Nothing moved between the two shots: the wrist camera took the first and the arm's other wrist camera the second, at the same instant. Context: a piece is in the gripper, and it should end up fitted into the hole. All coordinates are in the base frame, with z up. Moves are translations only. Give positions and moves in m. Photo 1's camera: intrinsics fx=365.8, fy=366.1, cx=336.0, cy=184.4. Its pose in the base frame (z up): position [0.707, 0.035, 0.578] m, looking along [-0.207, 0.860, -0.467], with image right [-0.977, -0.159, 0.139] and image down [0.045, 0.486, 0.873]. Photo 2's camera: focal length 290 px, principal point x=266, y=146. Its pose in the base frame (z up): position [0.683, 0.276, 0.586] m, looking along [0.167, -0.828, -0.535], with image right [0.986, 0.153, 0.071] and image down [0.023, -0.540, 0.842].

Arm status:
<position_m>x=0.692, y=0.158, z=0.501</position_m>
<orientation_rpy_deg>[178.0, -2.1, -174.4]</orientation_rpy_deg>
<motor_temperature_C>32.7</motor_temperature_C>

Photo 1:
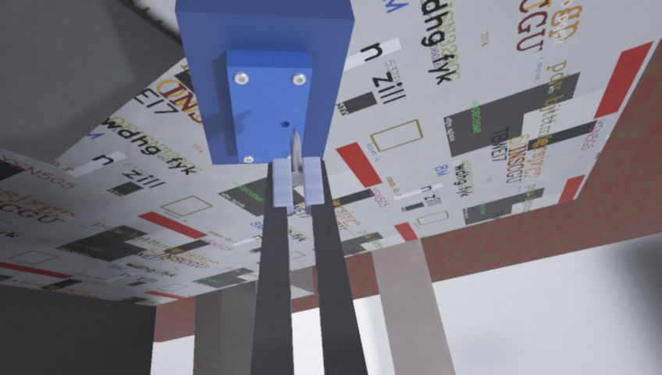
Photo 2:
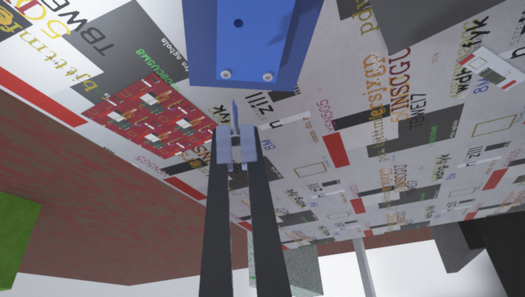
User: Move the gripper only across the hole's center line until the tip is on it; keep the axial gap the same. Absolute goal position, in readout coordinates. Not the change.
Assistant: x=0.693, y=0.187, z=0.501
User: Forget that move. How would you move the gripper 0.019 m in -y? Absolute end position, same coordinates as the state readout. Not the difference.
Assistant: x=0.692, y=0.139, z=0.501
